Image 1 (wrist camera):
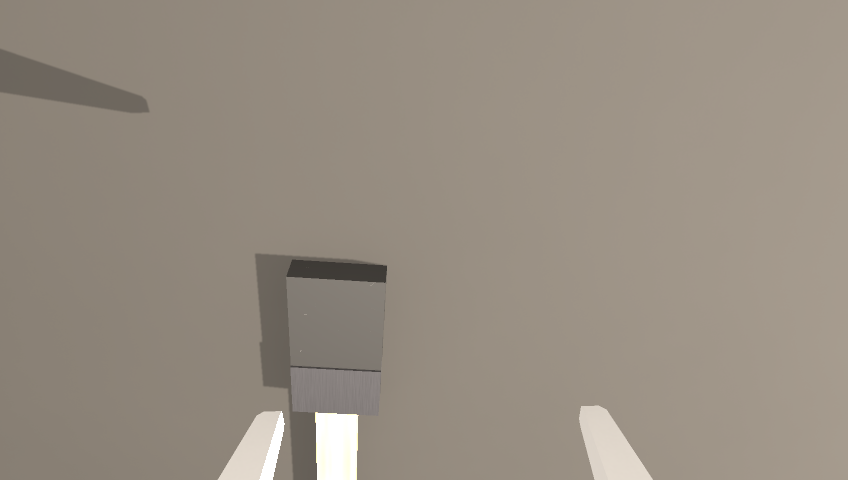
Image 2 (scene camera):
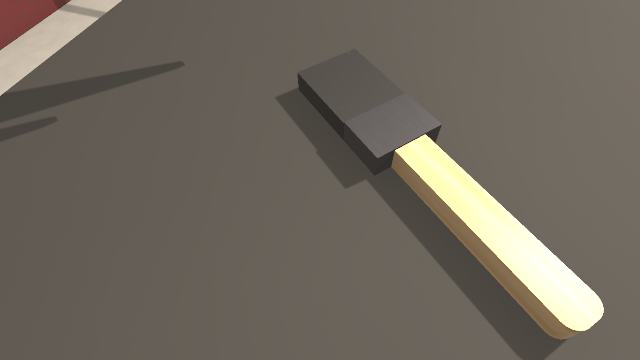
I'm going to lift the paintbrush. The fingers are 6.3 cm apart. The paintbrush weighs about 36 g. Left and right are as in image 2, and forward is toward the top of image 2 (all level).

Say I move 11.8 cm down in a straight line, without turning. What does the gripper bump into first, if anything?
The table
